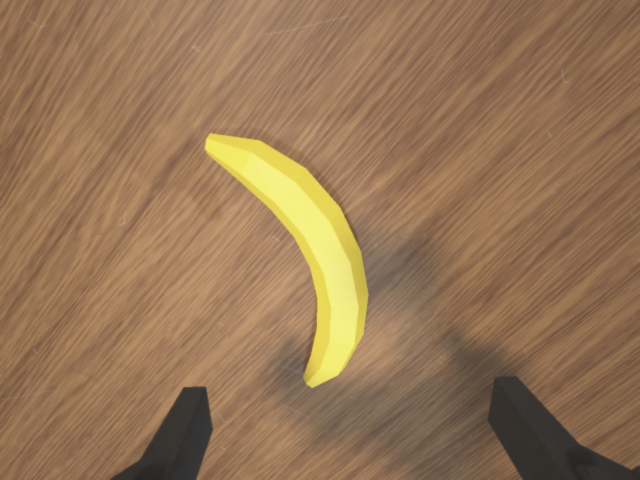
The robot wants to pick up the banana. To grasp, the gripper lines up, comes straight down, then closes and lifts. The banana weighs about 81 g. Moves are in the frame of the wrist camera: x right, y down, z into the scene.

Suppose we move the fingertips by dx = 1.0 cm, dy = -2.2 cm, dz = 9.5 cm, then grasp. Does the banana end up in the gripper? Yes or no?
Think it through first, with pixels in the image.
Open fingertips: [275, 298] and [430, 293]
Their height above the table: 0.5 cm
Way in: clear.
The fingers overlap it by 2.2 cm from their tips.
Width at the pads: 3.1 cm
Once gripped, the pads press on it about 5° from head-on.
Weight: about 81 g
Center of mass: [317, 264], 2.7 cm horizontally from the middle of where it's gripped
The pads can hold that.
Answer: Yes
